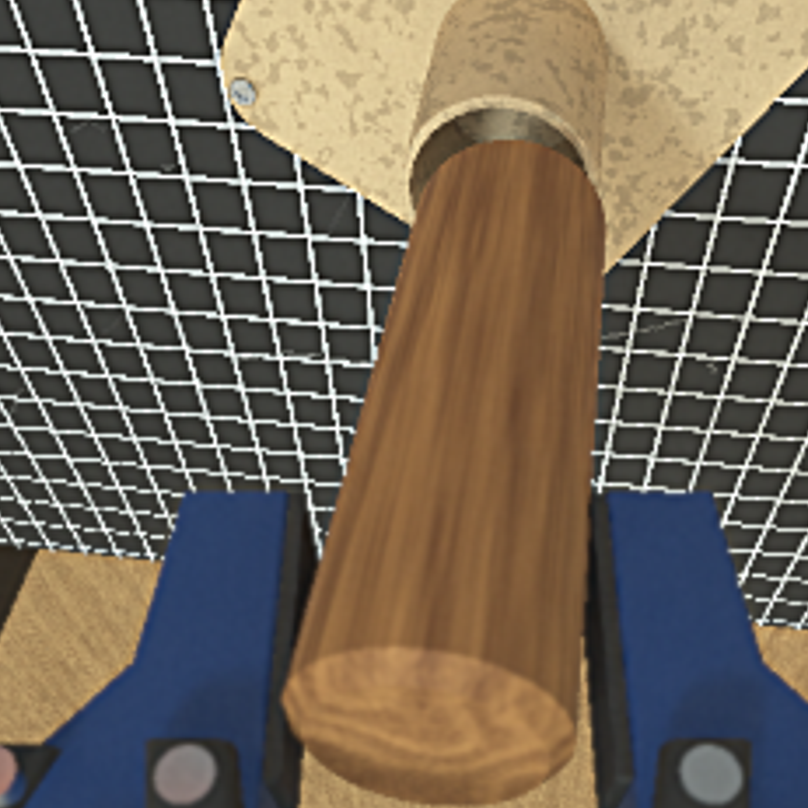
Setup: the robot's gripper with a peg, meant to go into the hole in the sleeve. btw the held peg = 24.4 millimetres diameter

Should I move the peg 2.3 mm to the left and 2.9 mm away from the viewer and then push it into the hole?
Not yet. Tilt the peg's back end 4° away from the viewer, pivoting on its leading end. Then make that move, and slide it straight in.
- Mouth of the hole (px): [498, 195]
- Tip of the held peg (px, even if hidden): [511, 224]
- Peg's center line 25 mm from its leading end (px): [491, 348]
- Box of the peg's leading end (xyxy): [433, 147, 590, 292]
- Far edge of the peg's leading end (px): [500, 291]
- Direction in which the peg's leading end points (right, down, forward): [0.13, -0.80, 0.59]
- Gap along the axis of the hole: 9.8 mm
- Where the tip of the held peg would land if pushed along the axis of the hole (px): [518, 179]
